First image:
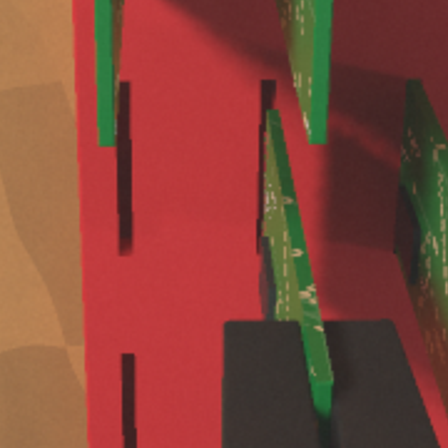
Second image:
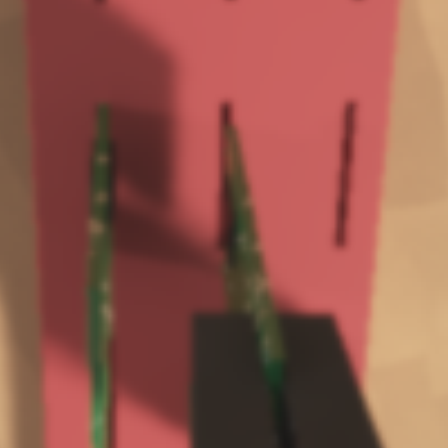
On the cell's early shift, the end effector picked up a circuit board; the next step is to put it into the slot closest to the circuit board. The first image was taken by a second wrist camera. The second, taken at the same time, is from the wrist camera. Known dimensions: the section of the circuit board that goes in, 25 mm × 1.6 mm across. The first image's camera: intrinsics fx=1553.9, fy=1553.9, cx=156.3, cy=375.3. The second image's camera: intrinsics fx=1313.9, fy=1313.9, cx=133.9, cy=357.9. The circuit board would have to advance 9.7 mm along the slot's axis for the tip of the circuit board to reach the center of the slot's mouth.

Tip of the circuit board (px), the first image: (269, 199)
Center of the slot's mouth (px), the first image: (265, 169)
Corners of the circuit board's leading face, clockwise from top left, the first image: (266, 108), (278, 108), (273, 285), (261, 285)
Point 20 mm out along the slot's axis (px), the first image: (275, 231)
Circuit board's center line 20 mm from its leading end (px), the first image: (280, 265)
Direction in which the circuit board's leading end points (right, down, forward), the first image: [0.00, -0.49, 0.87]
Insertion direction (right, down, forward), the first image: [0.00, -0.50, 0.87]
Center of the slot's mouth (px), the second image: (225, 178)
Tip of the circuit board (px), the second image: (229, 201)
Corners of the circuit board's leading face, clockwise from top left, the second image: (226, 123), (237, 123), (232, 273), (222, 274)
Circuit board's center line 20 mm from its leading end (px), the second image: (238, 257)
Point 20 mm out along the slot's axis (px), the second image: (233, 229)
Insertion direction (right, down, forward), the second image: [0.00, -0.50, 0.87]
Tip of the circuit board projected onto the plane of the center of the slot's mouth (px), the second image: (225, 177)
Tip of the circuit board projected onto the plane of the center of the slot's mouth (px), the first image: (265, 170)

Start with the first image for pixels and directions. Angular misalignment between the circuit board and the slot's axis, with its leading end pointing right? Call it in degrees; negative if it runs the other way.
0

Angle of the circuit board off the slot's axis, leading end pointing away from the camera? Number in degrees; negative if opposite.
0

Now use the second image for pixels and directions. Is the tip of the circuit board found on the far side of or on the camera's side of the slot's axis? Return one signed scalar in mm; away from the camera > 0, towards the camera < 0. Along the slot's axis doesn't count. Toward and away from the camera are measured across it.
0
